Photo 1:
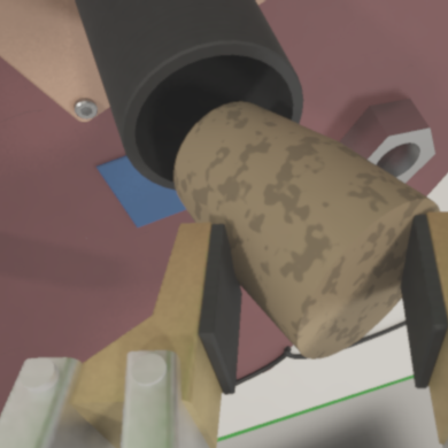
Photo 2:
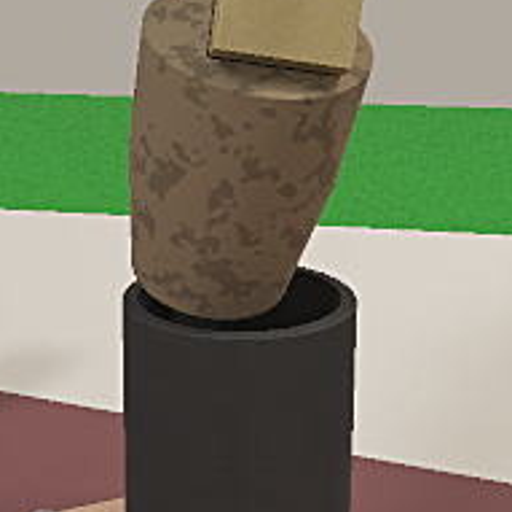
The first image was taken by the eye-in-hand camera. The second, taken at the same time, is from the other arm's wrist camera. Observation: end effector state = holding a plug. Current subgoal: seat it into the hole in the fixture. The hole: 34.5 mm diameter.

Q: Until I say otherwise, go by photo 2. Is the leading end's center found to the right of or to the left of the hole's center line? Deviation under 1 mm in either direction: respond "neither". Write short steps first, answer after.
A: Leading end at [208, 269], hole at [238, 295]
Gap along the axis ≈ 4.8 mm
Pushed straight in, it lands at [208, 296]
Its miss has a component of 29.8 px to the left
Scale that way ≈ 5.92 px/mm
Offset = 29.8 / 5.92 = 5.0 mm
Final answer: Left
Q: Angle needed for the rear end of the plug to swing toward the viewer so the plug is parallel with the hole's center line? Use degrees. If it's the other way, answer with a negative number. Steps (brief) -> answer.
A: If it were straight, the plug would be seen about 71° from end-on
It's seen about 54° from end-on
Its rear end leans 71 - 54 = 17° toward the viewer, so its leading end points away from the viewer
Final answer: -17
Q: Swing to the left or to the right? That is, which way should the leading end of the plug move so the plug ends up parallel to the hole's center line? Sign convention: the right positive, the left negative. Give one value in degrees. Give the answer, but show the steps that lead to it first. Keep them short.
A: Leading end at [208, 269]
30 mm back along its center line: [240, 118]
If it were straight, that would be at [209, 94]
The difference has a component of 31.4 px to the right
At about 6.27 px/mm, that's 31.4 / 6.27 = 5.0 mm
Its rear end leans asin(5.0 / 30) = 10° that way, so its leading end points to the left
Final answer: 10
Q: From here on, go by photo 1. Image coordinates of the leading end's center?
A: [227, 161]
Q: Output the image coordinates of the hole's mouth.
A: [217, 128]
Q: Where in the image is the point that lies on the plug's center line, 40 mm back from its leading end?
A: [354, 270]
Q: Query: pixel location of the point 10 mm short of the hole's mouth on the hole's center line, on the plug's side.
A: [232, 163]
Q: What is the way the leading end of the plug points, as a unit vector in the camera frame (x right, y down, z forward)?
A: [-0.65, -0.63, 0.43]
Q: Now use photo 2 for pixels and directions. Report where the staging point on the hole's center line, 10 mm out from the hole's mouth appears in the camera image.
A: [239, 239]
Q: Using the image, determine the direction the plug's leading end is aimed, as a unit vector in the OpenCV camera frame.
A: [-0.11, 0.79, 0.60]
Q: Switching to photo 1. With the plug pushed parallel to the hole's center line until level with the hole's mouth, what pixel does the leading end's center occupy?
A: [220, 145]
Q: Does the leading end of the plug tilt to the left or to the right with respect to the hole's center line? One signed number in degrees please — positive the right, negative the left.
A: -20
